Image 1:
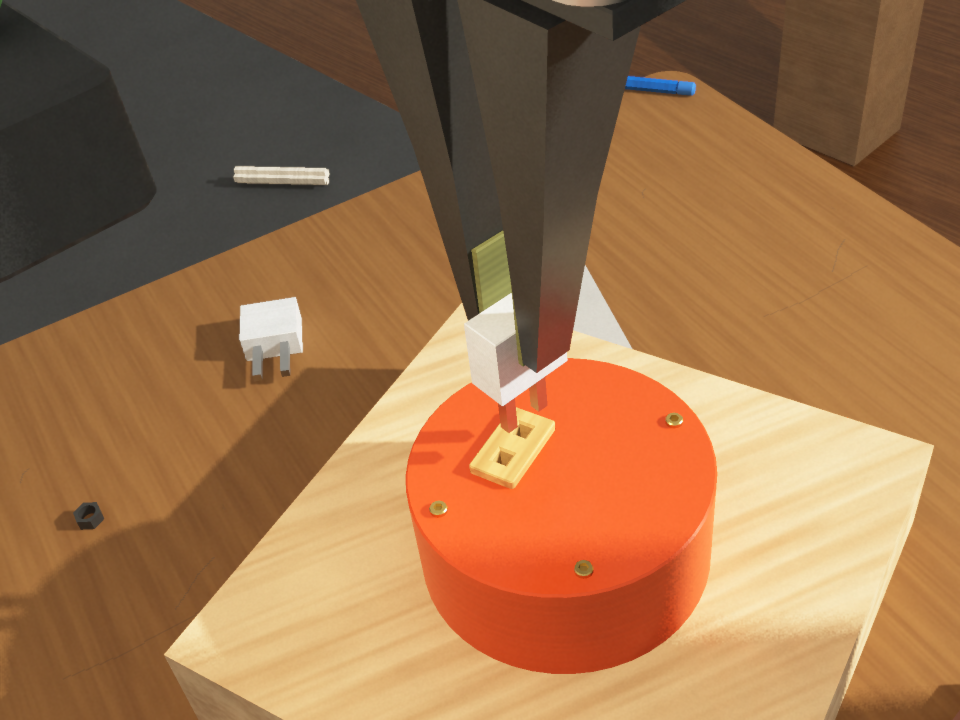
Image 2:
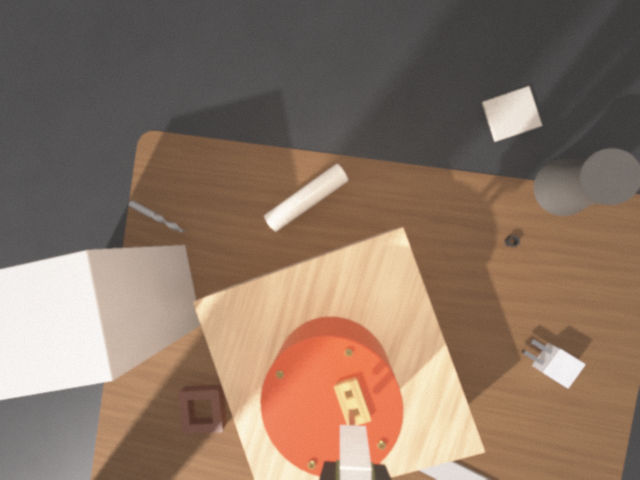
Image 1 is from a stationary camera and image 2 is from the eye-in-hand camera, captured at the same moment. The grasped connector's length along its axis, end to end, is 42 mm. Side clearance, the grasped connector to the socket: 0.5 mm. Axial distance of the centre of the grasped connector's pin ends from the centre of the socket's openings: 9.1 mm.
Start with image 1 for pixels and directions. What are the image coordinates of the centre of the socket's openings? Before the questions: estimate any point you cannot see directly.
(512, 442)
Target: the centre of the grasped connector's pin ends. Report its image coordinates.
(524, 416)
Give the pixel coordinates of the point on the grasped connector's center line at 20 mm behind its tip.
(519, 368)
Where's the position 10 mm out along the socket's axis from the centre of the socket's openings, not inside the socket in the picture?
(510, 420)
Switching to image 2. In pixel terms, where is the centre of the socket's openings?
(352, 403)
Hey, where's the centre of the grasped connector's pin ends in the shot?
(351, 422)
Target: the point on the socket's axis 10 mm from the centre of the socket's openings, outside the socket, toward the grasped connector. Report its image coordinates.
(353, 415)
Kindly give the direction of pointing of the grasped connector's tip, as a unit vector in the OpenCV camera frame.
[0.08, -0.01, 1.00]
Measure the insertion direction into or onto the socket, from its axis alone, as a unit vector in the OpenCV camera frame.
[0.08, -0.01, 1.00]
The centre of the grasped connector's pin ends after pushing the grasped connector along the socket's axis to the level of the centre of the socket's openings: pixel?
(350, 411)
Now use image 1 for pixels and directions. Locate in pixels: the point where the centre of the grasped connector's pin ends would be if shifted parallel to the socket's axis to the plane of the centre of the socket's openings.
(526, 436)
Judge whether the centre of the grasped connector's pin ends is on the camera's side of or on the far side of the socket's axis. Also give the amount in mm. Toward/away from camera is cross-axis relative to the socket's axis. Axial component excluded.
Far side, 1.8 mm
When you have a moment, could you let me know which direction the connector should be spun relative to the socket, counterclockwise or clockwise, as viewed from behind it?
Counterclockwise
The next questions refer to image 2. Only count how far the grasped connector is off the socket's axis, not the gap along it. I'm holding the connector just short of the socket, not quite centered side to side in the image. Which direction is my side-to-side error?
Leftward.
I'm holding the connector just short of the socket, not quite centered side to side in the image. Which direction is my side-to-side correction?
Rightward.
